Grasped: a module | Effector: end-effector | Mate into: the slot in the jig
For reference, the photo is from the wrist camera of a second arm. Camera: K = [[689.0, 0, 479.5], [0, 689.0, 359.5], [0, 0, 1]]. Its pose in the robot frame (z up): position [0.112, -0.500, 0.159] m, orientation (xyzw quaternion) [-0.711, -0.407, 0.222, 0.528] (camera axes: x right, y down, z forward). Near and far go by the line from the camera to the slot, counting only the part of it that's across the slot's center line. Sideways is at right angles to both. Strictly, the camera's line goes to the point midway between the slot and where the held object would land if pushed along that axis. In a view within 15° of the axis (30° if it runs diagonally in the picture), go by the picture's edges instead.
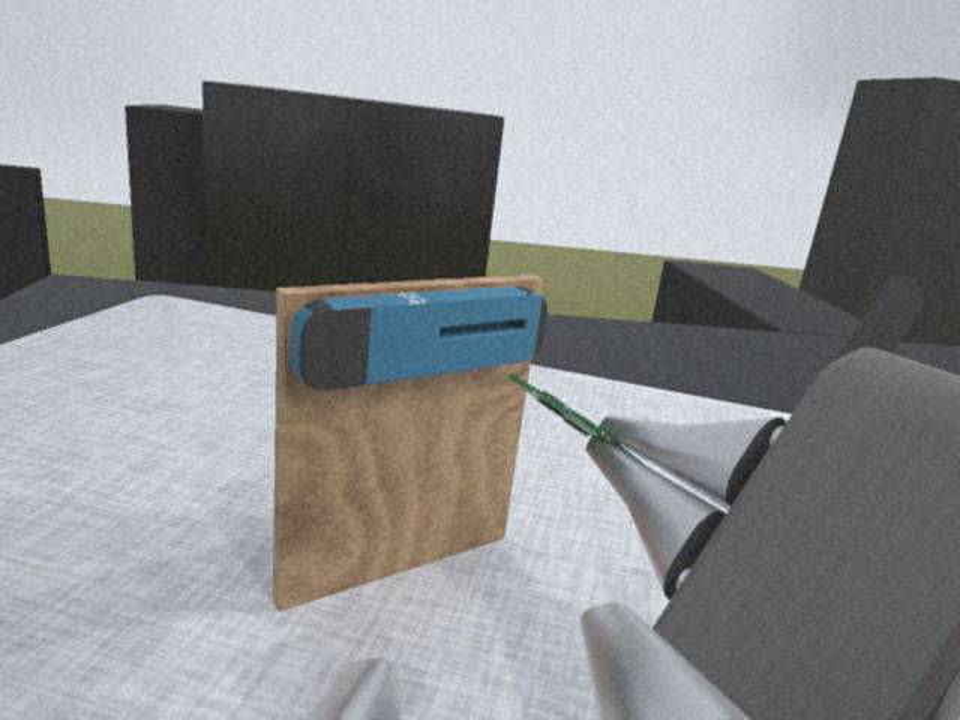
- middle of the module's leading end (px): [539, 397]
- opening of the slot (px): [484, 329]
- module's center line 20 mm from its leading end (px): [584, 425]
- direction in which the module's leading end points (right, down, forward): [-0.57, -0.34, 0.75]
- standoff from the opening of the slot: 26 mm
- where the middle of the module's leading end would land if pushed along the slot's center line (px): [489, 367]

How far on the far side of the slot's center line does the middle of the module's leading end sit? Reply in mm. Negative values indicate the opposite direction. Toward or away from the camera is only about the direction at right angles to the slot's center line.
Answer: 10

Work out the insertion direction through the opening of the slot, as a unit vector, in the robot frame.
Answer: [-1.00, 0.00, 0.00]

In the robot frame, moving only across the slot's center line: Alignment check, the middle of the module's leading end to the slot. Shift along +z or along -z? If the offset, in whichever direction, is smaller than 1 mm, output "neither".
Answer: +z

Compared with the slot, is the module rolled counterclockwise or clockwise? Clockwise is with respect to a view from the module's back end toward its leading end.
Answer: clockwise

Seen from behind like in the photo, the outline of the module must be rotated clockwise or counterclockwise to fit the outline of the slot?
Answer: counterclockwise

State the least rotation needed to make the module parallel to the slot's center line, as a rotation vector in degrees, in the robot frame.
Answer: [0, 0, 0]
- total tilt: 0°
